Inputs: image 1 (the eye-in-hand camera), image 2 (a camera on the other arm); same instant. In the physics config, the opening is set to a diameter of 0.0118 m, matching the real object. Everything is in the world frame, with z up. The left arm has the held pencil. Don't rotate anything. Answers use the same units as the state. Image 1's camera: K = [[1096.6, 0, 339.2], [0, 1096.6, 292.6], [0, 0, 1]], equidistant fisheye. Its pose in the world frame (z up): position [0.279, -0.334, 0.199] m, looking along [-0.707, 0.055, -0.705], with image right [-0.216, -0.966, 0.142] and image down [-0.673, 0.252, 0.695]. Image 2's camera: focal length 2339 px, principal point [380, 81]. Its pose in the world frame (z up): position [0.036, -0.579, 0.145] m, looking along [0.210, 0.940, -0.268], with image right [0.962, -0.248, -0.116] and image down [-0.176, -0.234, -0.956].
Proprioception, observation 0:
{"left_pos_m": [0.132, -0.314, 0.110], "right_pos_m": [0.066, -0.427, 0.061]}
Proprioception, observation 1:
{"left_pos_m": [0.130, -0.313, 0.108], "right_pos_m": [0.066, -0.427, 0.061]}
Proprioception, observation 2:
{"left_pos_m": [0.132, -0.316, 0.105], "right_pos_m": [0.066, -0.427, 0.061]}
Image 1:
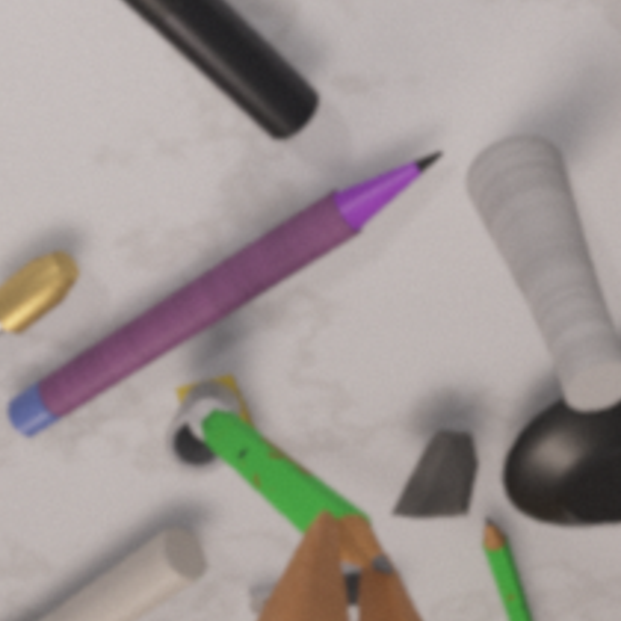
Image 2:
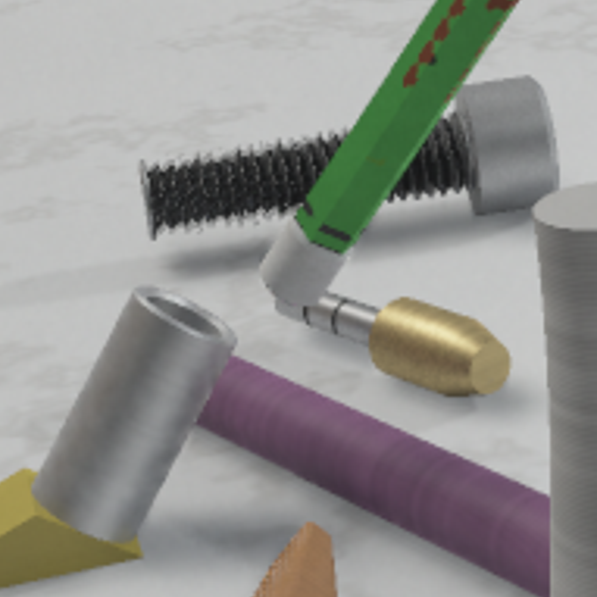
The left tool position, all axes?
[0.132, -0.316, 0.105]
